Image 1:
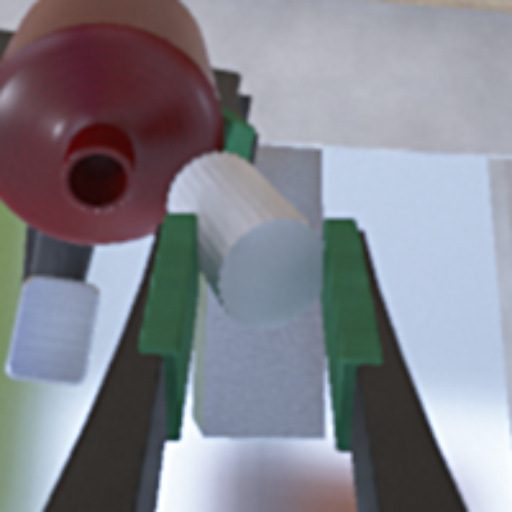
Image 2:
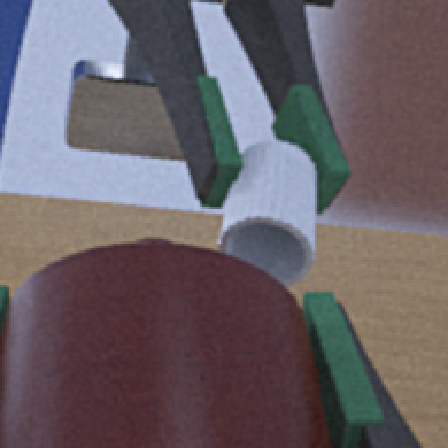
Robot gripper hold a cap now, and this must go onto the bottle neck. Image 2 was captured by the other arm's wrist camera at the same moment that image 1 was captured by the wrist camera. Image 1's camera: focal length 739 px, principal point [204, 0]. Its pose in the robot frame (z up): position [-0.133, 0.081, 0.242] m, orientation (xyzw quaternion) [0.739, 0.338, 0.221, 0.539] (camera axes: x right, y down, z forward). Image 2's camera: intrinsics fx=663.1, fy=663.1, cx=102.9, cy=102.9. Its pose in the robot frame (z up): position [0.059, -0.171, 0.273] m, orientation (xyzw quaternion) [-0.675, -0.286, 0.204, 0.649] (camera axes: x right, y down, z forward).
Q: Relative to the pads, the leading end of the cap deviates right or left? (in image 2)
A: Left
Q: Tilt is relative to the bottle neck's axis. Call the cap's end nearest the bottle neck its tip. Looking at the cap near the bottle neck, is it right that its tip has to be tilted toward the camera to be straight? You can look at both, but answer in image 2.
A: No
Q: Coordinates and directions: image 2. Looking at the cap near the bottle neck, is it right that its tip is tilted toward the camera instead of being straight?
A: Yes
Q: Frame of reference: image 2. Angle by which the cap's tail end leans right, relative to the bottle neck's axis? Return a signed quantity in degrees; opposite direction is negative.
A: 11
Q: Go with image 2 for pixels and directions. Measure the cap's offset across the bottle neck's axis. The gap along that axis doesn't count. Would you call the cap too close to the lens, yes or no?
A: No
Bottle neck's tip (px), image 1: [97, 180]
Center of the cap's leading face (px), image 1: [215, 199]
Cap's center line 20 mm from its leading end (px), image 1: [249, 242]
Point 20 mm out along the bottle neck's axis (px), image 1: [91, 233]
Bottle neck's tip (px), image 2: [153, 259]
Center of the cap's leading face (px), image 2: [265, 253]
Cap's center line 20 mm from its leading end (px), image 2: [271, 200]
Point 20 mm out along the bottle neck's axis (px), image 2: [153, 194]
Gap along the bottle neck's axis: 4 mm
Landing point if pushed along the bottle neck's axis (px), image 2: [267, 269]
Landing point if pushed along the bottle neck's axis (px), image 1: [213, 188]
